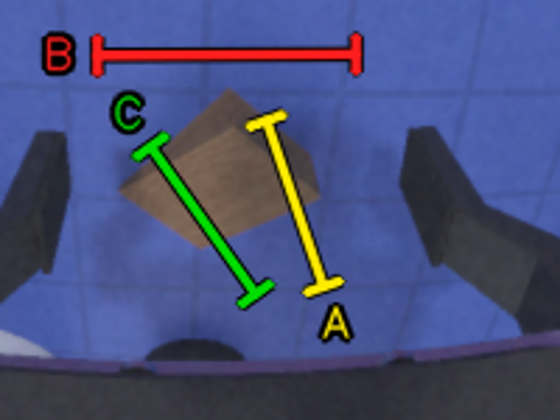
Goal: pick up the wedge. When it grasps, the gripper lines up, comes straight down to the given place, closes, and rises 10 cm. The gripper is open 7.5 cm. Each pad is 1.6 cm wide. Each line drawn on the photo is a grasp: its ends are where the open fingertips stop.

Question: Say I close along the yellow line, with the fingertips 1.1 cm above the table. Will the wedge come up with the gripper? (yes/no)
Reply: no
